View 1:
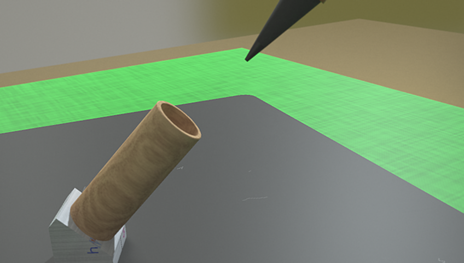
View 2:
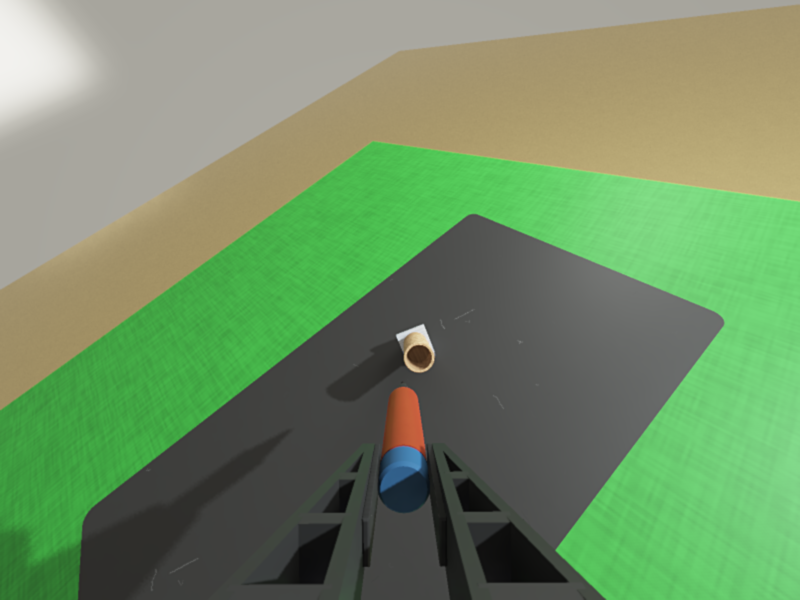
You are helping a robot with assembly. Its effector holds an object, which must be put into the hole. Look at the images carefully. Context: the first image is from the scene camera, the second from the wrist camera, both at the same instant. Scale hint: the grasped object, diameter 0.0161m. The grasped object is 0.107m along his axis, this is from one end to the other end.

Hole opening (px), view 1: (179, 119)
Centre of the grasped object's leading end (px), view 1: (246, 60)
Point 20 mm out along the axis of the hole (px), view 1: (209, 85)
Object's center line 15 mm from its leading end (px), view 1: (271, 30)
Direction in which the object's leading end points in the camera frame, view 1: [-0.64, 0.72, 0.26]
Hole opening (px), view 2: (419, 357)
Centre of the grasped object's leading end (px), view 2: (402, 382)
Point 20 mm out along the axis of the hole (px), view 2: (420, 363)
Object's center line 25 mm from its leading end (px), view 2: (403, 395)
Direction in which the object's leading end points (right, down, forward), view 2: [0.01, -0.02, 1.00]
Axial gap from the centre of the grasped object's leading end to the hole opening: 40.4 mm
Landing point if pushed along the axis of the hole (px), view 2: (402, 367)
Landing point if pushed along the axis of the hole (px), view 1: (181, 134)
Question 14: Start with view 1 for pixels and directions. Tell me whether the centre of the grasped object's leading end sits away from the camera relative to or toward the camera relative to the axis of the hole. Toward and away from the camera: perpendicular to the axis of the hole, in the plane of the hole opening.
Toward
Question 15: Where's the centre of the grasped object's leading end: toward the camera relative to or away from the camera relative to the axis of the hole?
Toward
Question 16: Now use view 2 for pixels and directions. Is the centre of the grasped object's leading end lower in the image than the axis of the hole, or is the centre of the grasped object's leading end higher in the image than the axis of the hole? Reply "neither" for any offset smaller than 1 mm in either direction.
Lower
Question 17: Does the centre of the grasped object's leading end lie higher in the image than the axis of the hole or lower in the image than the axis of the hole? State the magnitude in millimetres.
Lower, 7.9 mm
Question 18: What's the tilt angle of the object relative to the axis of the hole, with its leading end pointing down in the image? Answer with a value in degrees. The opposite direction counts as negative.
0
